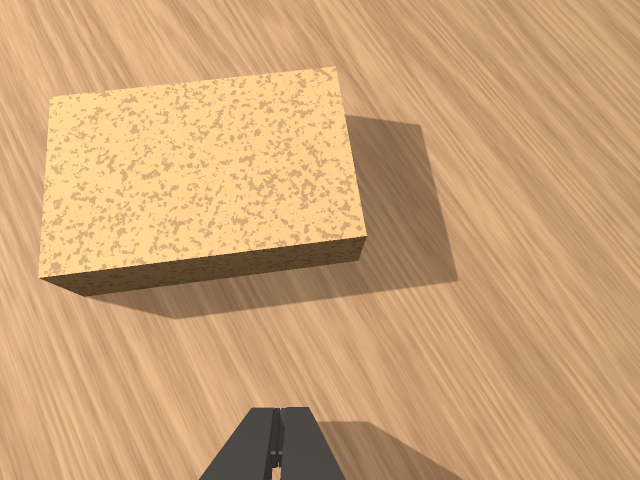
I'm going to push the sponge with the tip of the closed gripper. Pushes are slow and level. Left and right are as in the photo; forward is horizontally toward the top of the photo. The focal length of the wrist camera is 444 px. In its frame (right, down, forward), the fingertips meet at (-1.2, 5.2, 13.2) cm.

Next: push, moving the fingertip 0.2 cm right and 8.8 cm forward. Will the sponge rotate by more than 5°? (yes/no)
yes
